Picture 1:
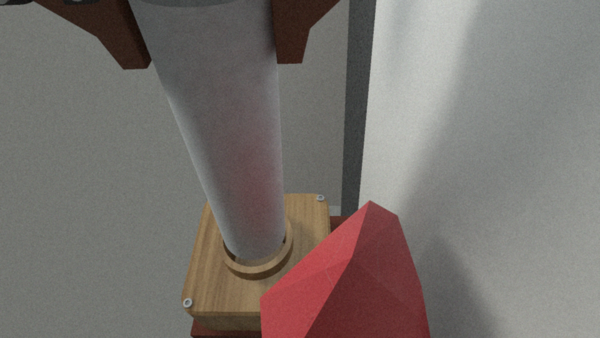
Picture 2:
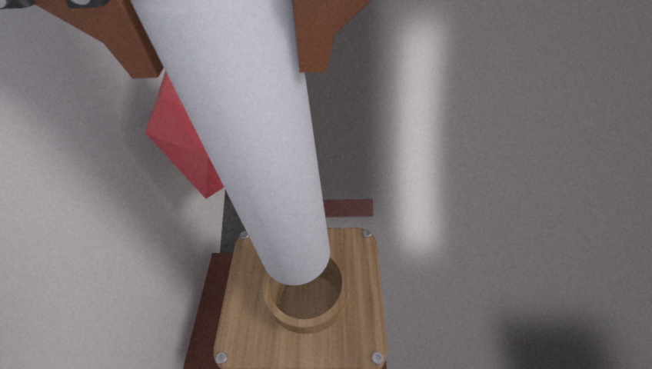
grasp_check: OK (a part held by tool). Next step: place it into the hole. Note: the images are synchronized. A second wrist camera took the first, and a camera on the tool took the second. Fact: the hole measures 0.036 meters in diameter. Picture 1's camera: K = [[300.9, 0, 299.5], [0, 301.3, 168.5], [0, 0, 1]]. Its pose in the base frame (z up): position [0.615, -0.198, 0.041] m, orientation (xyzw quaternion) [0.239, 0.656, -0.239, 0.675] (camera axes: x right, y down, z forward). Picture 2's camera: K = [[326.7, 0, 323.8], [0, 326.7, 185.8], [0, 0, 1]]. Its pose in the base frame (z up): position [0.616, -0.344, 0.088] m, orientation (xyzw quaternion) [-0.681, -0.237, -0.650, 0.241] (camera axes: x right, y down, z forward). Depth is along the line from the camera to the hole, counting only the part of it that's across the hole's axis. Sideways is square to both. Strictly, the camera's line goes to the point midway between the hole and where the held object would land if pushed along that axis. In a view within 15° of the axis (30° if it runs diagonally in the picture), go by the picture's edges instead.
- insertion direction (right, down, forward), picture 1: [0.03, 0.64, 0.77]
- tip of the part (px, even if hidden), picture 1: (255, 232)
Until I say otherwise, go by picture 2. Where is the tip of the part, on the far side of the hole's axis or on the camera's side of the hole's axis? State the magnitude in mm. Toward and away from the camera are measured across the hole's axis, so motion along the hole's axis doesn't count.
far side, 6.8 mm
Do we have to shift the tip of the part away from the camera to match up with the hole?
no
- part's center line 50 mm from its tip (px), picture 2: (276, 188)
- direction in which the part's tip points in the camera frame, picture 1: [-0.01, 0.64, 0.77]
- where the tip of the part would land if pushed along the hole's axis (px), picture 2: (300, 270)
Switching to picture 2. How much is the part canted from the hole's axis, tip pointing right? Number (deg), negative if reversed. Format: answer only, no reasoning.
+2
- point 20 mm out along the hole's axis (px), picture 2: (302, 263)
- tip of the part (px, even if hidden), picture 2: (297, 255)
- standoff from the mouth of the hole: 16.5 mm
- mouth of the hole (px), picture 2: (305, 282)
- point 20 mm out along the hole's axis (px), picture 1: (249, 217)
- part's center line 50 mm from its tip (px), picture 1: (241, 170)
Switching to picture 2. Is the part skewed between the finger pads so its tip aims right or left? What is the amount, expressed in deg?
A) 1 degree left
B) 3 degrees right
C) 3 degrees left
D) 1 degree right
B
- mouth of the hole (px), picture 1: (254, 235)
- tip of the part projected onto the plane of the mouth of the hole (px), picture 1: (259, 246)
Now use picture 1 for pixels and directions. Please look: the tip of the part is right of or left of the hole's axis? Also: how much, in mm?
right, 0.6 mm
